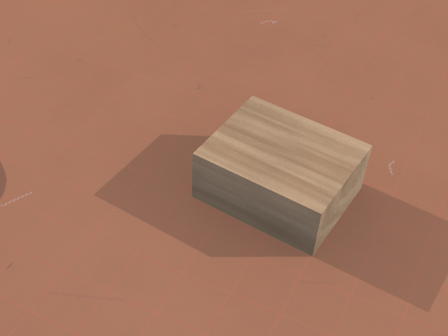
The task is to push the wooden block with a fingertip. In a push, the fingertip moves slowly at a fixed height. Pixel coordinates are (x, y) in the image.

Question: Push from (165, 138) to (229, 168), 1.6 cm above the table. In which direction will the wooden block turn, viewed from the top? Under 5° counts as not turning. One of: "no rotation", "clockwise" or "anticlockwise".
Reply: anticlockwise
